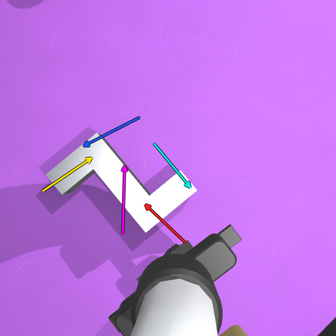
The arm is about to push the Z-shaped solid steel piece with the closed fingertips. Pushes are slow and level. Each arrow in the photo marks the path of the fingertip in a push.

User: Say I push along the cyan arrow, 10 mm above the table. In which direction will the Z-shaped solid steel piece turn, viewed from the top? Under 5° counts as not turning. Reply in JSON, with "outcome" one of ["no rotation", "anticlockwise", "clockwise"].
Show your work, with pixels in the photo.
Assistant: The push goes from (154, 143) to (189, 187).
In the photo, it goes mostly down.
The center of mass is at (123, 182).
The push's line passes right of the center of mass.
Pushing down, right of the center of mass, turns it clockwise.
Answer: {"outcome": "clockwise"}
